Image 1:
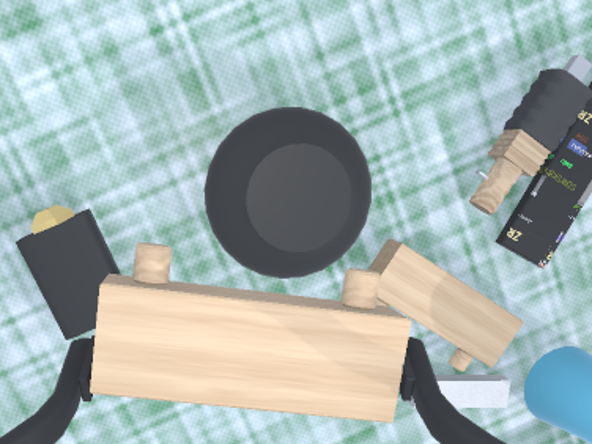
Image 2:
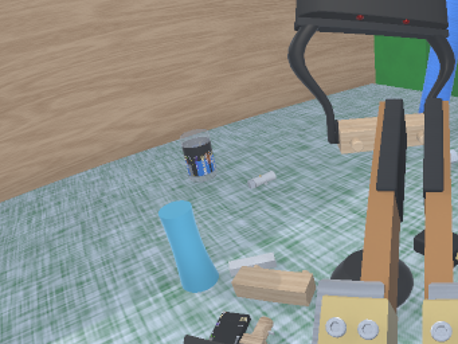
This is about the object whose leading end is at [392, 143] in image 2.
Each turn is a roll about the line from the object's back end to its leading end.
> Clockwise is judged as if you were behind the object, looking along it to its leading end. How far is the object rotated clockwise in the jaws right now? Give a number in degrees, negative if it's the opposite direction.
6
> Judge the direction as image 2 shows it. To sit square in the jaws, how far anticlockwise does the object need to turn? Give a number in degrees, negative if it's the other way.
-6
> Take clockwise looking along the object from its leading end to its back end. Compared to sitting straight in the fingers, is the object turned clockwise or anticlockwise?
Anticlockwise
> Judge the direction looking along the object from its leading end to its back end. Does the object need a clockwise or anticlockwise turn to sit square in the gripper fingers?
Clockwise
